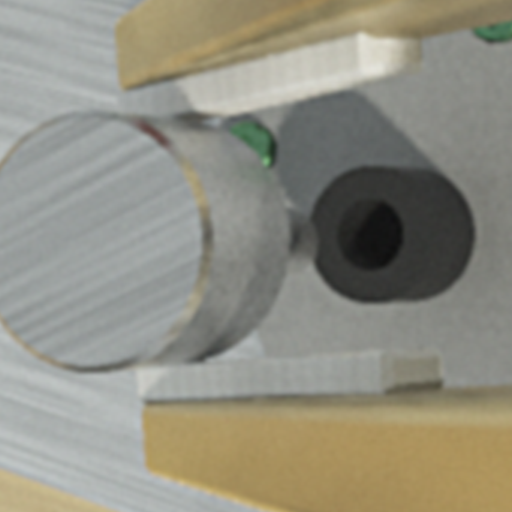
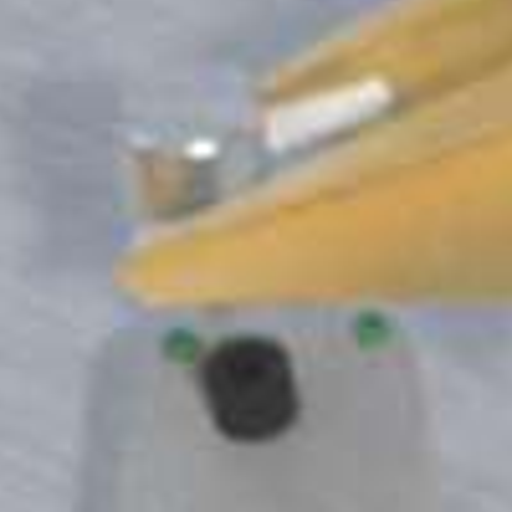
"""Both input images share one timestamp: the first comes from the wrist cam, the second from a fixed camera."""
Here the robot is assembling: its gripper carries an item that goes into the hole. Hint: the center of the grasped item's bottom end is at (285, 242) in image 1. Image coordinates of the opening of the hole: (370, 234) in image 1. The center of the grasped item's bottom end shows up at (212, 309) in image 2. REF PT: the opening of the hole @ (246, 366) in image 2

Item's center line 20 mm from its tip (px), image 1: (167, 242)
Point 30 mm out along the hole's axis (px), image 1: (158, 233)
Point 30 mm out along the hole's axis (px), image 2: (200, 166)
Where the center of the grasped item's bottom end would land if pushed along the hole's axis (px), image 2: (225, 365)
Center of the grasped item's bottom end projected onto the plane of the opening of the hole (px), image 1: (340, 242)

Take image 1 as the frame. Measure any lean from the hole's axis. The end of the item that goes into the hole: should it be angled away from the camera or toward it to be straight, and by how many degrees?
Toward the camera, 6°

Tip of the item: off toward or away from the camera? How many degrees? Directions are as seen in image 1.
Away, 6°

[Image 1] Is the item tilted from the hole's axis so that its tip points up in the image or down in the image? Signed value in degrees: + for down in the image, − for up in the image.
0

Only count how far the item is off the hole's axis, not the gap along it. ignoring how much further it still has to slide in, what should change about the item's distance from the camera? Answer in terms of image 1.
make it closer

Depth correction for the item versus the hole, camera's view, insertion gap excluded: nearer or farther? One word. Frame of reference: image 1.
nearer
